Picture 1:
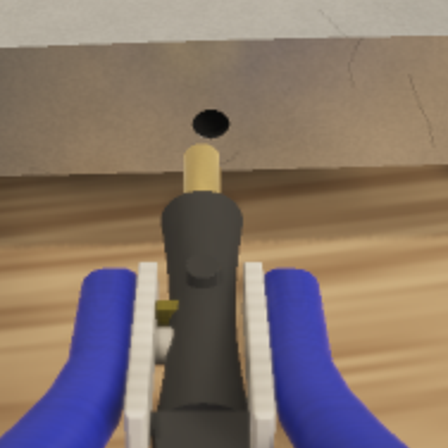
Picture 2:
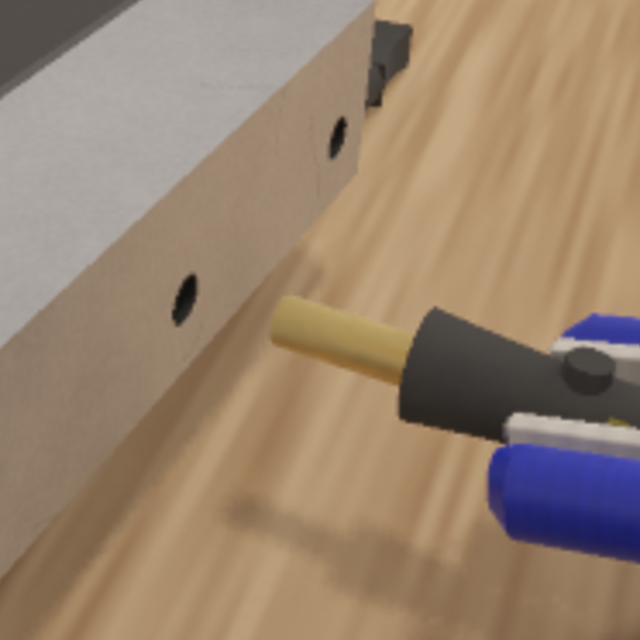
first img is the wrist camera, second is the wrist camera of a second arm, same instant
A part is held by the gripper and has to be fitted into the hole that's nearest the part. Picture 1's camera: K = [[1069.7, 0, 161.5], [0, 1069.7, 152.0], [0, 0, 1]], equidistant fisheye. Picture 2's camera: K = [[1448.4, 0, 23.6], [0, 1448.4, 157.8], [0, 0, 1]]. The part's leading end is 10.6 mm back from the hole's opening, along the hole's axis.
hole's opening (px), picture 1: (210, 124)
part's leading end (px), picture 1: (201, 157)
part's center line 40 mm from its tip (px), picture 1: (202, 382)
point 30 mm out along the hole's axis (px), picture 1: (214, 270)
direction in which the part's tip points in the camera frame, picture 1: [0.02, -0.62, 0.79]
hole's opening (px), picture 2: (185, 299)
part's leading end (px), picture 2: (280, 319)
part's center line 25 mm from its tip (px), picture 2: (552, 406)
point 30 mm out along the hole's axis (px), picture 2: (487, 402)
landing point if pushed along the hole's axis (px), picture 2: (179, 285)
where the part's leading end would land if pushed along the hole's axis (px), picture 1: (200, 110)
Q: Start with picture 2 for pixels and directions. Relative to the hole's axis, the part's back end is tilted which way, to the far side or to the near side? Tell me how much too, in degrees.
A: near side, 1 degree
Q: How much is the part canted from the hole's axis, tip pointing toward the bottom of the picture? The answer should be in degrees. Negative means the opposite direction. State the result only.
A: 1
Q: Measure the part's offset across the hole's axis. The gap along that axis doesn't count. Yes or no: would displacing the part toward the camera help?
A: No
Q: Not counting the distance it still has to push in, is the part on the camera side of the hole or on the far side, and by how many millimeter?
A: On the camera side, 2.7 mm.
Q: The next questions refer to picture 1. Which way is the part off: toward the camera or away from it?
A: Toward the camera, 2.5 mm.
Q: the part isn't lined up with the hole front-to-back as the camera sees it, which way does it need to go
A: back, away from the camera
